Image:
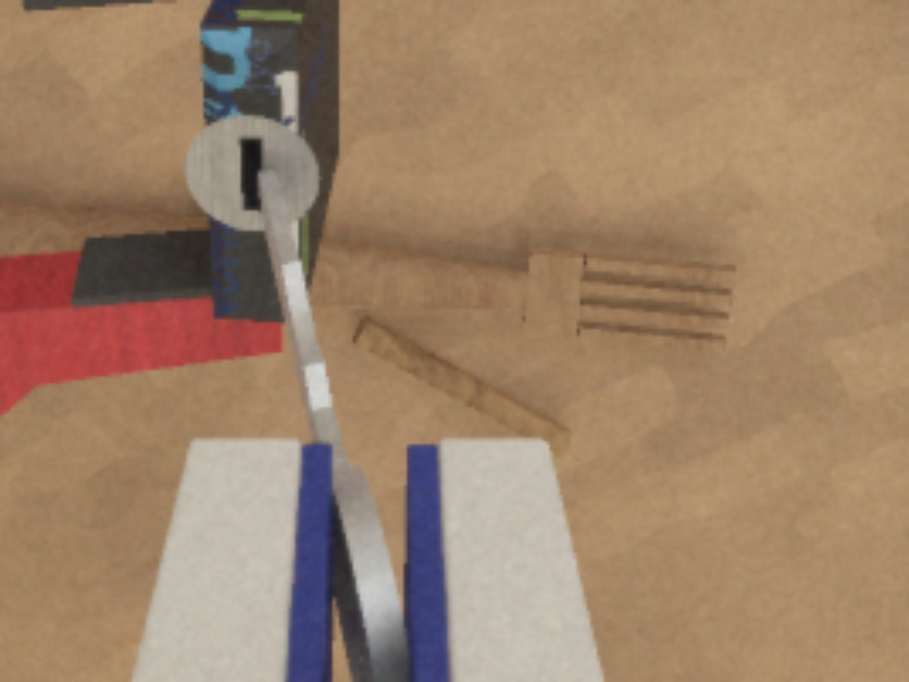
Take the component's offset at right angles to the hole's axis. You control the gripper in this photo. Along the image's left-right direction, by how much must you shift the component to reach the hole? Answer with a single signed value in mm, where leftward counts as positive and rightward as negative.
+1.7 mm
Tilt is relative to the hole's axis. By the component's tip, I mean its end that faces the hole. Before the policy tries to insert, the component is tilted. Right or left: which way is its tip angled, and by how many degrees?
Left, 24 degrees
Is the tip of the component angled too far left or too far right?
Too far left
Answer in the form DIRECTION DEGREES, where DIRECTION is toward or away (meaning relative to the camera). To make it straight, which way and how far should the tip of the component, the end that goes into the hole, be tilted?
away 13
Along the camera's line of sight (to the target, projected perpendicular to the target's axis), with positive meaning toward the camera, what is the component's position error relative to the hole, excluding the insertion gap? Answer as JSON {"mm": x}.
{"mm": 0.7}
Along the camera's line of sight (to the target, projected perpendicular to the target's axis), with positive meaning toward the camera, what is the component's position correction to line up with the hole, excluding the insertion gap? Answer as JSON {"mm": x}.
{"mm": -0.7}
